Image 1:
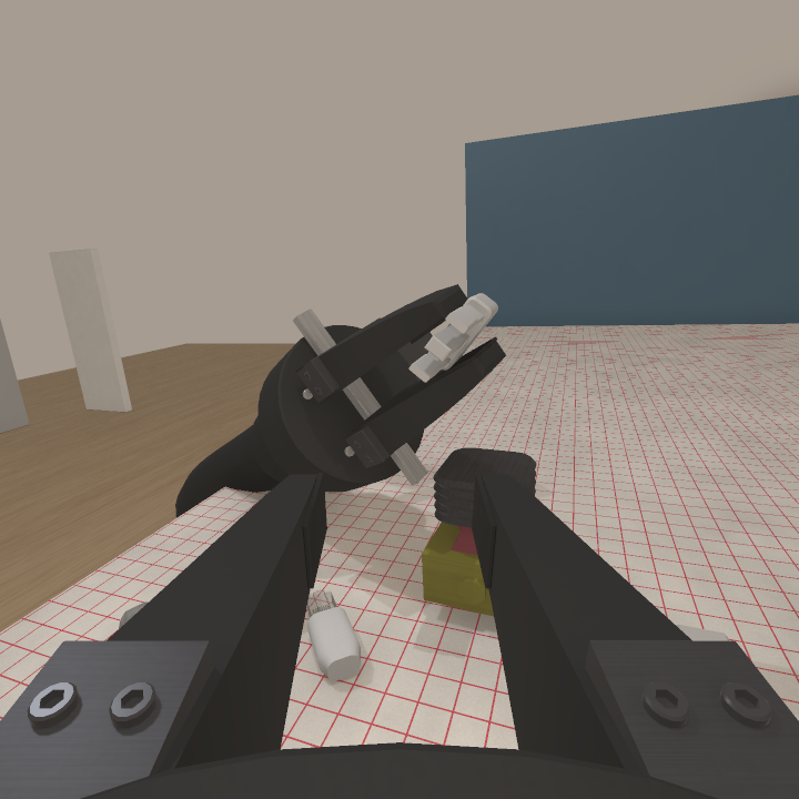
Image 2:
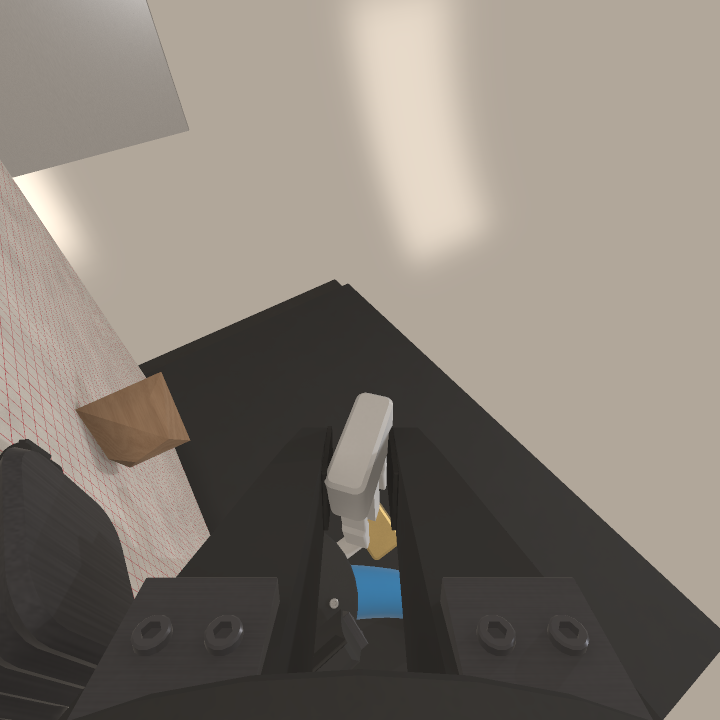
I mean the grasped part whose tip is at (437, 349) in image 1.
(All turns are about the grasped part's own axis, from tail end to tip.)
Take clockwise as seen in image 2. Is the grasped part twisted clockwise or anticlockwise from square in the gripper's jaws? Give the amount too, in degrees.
Clockwise, 18°
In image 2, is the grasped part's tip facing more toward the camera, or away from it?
Away
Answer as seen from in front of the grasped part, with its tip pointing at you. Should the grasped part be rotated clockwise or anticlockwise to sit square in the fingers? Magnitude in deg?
Clockwise, 18°
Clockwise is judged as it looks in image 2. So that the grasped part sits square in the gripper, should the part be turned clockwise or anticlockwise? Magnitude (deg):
Anticlockwise, 18°
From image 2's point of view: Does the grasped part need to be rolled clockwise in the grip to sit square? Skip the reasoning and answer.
No
